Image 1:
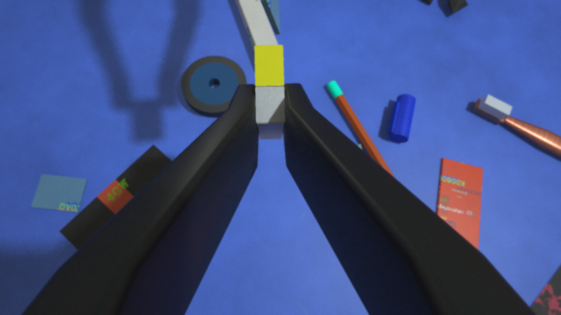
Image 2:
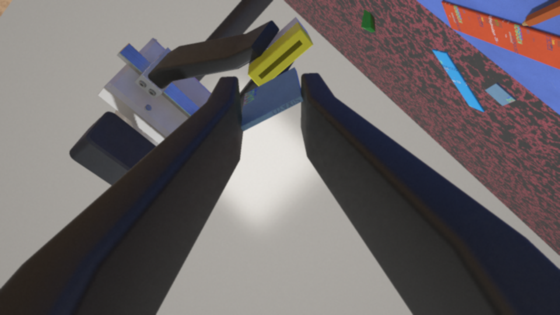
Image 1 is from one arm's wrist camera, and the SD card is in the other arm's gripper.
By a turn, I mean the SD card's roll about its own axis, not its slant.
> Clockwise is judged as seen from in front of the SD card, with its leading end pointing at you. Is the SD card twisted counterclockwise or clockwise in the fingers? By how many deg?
clockwise, 27 degrees

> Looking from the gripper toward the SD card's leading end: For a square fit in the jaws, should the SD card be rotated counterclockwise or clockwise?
clockwise

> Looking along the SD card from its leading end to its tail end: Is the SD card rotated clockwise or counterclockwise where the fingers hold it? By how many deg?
clockwise, 27 degrees

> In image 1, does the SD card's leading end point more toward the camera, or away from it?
toward

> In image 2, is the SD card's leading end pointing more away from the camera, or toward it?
away

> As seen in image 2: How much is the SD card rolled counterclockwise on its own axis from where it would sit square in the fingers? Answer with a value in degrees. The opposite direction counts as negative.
27
